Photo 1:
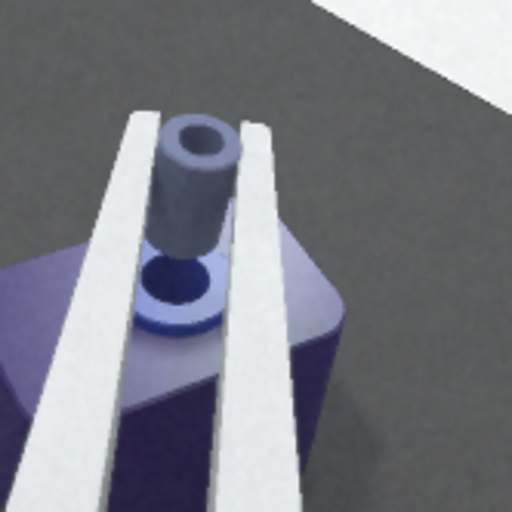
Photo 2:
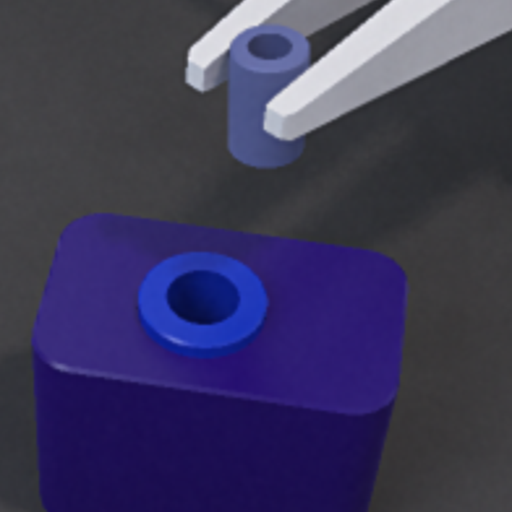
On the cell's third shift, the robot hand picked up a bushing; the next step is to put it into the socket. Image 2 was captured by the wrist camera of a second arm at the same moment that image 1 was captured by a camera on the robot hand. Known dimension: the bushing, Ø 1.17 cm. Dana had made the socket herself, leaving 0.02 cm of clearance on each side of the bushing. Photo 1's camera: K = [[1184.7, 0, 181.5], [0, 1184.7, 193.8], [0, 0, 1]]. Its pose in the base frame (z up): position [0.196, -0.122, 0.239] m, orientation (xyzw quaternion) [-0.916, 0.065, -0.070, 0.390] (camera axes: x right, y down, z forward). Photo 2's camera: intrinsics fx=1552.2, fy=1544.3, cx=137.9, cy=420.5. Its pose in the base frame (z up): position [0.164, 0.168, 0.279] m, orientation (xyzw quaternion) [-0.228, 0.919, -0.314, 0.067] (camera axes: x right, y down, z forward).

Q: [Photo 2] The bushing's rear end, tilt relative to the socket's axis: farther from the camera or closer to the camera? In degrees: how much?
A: 3° farther
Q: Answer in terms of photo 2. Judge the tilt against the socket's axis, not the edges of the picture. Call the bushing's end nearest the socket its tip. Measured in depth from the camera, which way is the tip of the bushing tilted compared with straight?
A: Toward the camera
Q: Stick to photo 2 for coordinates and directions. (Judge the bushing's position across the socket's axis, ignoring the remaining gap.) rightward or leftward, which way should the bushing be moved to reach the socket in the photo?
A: leftward
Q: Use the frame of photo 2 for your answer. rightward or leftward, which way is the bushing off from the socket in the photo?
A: rightward
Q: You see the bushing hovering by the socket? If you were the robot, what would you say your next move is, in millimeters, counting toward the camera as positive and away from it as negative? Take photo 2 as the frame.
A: +10.7 mm
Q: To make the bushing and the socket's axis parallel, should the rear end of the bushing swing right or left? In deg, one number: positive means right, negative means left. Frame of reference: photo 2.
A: 4
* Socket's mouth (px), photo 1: [175, 278]
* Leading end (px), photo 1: [181, 229]
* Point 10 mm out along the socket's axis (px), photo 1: [179, 237]
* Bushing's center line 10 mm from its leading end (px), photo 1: [192, 181]
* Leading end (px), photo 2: [266, 143]
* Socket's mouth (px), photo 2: [203, 297]
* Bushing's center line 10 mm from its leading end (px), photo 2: [268, 90]
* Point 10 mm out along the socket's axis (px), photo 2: [206, 254]
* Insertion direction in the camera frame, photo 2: [-0.02, 0.61, 0.79]
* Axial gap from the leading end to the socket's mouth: 24.8 mm
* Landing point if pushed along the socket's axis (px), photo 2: [253, 254]
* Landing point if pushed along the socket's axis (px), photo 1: [169, 337]
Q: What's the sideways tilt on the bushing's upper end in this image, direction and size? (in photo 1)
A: Right, 5°
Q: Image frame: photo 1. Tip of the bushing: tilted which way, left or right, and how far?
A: 5° to the left
